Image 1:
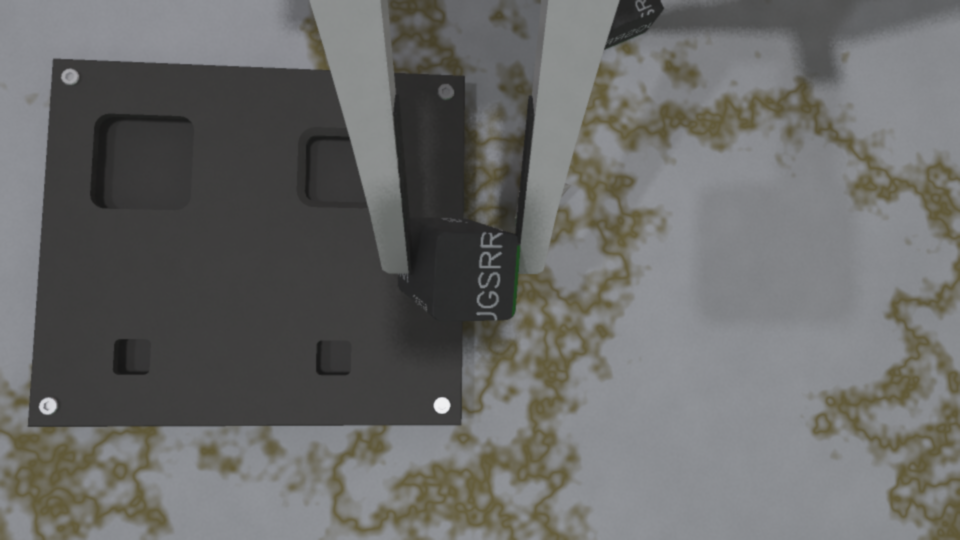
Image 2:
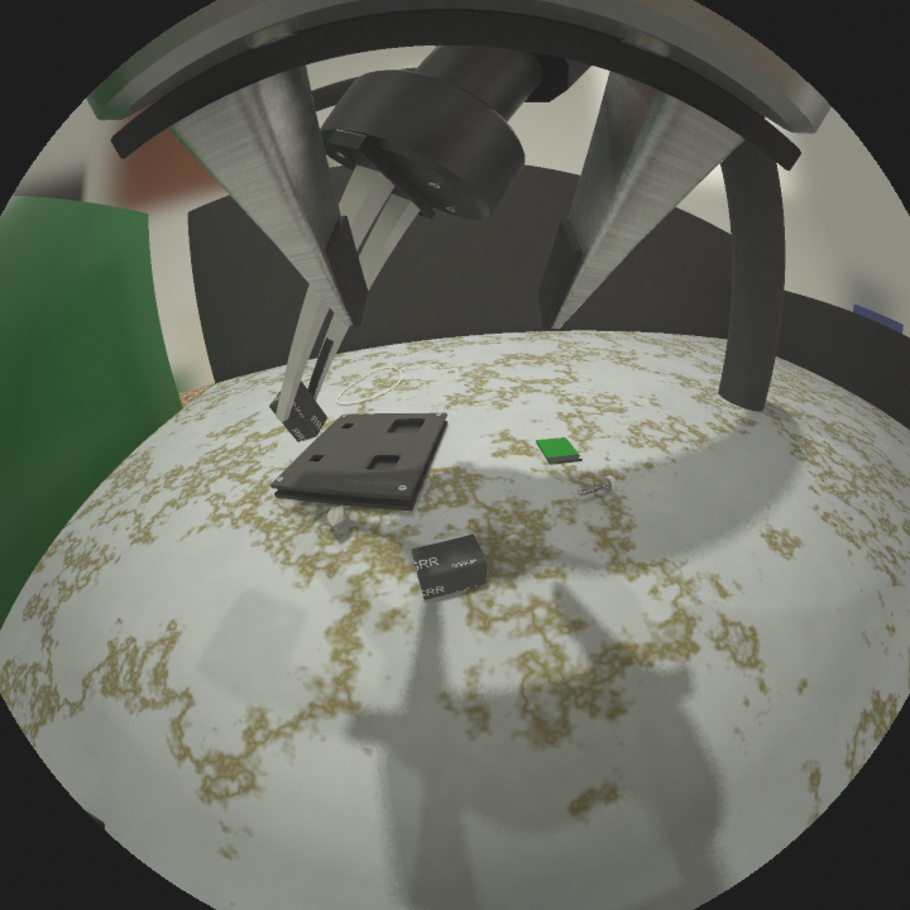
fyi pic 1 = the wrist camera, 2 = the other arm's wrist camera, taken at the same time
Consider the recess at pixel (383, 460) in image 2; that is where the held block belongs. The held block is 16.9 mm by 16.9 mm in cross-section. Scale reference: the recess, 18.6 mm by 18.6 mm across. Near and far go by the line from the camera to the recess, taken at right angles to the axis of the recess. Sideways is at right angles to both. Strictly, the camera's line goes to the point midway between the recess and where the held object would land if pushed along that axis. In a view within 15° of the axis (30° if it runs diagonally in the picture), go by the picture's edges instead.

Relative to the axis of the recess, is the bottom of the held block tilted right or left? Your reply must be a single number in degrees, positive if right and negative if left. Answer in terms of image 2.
21

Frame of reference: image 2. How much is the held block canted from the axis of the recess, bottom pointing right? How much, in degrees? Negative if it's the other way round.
21

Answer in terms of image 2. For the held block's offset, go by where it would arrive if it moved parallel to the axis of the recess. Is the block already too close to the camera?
Yes

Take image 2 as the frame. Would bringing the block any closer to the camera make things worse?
Yes

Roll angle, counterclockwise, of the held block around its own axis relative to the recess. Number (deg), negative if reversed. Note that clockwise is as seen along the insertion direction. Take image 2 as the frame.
0

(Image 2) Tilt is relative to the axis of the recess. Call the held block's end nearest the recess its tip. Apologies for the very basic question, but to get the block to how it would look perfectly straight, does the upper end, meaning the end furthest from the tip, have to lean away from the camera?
Yes
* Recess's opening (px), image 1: (338, 167)
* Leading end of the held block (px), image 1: (435, 255)
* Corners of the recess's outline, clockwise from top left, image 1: (305, 133), (373, 135), (372, 201), (303, 199)
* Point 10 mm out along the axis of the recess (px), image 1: (334, 158)
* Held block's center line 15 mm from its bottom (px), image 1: (457, 266)
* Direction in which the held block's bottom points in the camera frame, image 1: [-0.34, -0.17, 0.92]
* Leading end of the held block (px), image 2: (312, 429)
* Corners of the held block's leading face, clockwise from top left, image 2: (308, 423), (328, 416), (317, 436), (296, 443)
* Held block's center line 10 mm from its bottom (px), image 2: (302, 416)
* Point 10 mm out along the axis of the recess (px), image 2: (380, 446)
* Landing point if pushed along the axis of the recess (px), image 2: (328, 481)
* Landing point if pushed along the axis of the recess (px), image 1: (431, 269)
